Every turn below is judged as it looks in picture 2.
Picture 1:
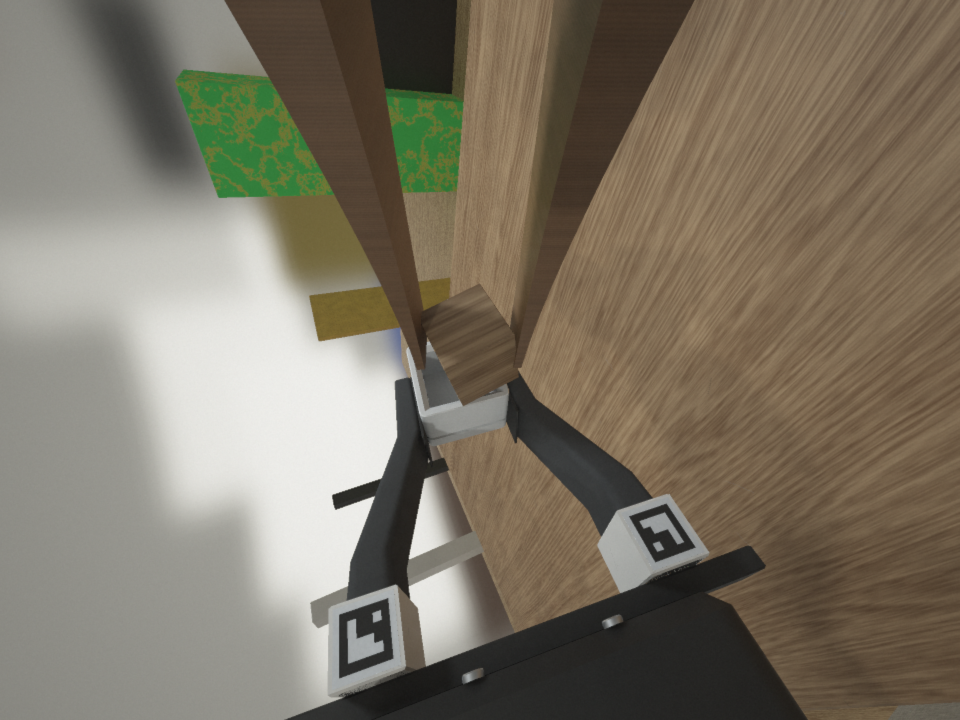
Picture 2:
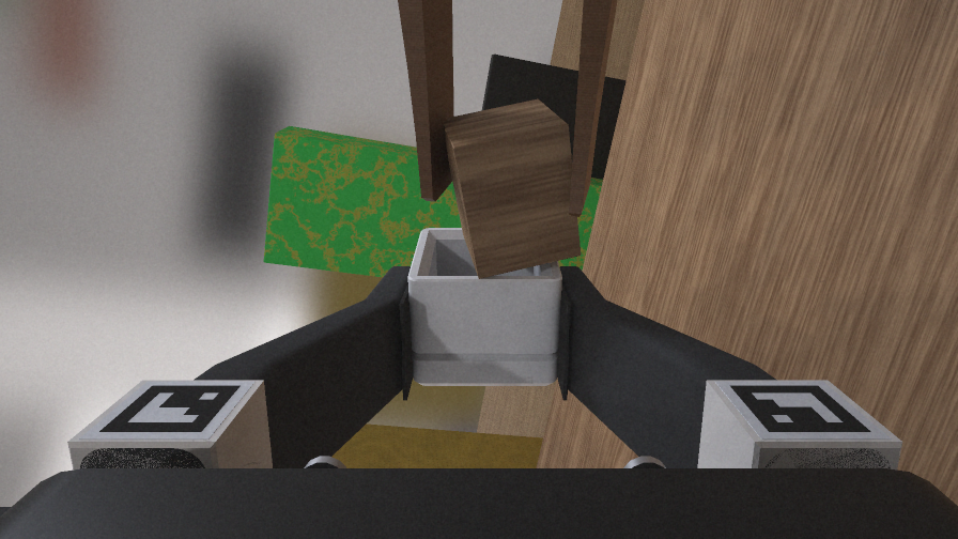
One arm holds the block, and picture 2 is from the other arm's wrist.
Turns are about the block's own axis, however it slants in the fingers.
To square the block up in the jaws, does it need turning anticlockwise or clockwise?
clockwise

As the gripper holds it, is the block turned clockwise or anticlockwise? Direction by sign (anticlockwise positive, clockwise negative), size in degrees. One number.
25.0
